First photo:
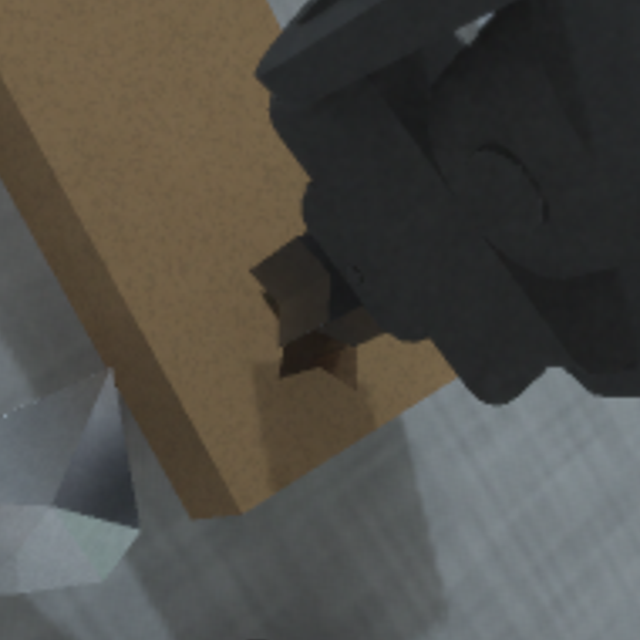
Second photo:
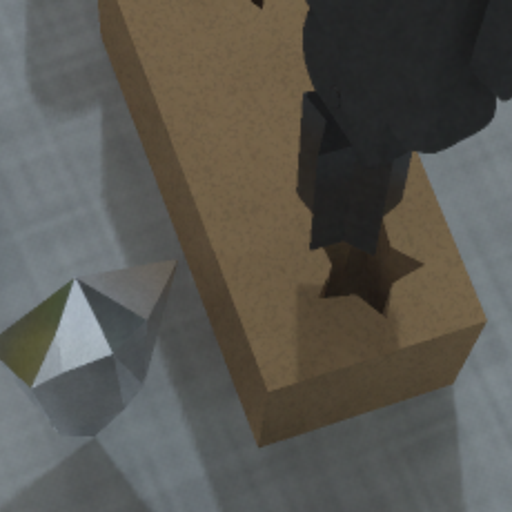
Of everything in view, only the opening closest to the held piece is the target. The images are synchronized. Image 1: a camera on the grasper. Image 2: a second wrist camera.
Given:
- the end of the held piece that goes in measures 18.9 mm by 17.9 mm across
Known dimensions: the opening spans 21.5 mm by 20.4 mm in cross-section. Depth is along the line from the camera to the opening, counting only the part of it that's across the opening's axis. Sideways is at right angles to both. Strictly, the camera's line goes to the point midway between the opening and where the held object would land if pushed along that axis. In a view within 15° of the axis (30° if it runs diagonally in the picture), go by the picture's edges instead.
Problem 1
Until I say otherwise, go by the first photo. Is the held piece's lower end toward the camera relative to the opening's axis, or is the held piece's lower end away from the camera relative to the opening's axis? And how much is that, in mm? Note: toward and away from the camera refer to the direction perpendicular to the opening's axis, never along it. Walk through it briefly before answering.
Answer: The first photo: tip at (310, 293), opening at (322, 326)
The second photo: tip at (346, 215), opening at (365, 265)
Let g be the gap along the axis, d the offset away from the first photo's camera, and s the offset downward in the first photo
s ≈ -5.1 mm
In the first photo it looks 0.0 mm out along the axis: 0.47 g + 0.88 d + 0.02 s = 0.0
In the second photo it looks -5.7 mm across the axis (right is positive): 0.87 d + 0.5 s = -5.7
Solving: g = 7.0 mm, d = -3.6 mm
Answer: toward, 3.6 mm
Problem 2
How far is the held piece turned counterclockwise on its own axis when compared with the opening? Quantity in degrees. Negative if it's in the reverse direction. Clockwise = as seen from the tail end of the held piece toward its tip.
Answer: +9
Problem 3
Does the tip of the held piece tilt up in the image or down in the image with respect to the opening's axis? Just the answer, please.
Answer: down
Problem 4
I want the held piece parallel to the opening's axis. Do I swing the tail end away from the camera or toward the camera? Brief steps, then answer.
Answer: If it were straight, the held piece would be seen about 28° from end-on
It's seen about 25° from end-on
Its tail end leans 28 - 25 = 3° toward the camera, so its tip points away from the camera
Answer: away
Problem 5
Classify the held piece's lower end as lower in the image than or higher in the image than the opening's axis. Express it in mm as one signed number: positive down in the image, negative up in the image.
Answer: -5.1
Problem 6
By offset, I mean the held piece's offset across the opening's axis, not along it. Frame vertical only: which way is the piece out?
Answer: Toward the top
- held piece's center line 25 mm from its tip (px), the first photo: (380, 252)
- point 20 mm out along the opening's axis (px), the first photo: (386, 302)
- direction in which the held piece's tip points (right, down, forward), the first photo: [-0.40, 0.12, 0.91]
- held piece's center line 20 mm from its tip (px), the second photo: (360, 114)
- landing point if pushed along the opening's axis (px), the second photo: (339, 244)
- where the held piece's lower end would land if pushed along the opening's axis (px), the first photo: (289, 303)
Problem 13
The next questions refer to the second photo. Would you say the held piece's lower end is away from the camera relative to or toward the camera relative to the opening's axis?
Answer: away
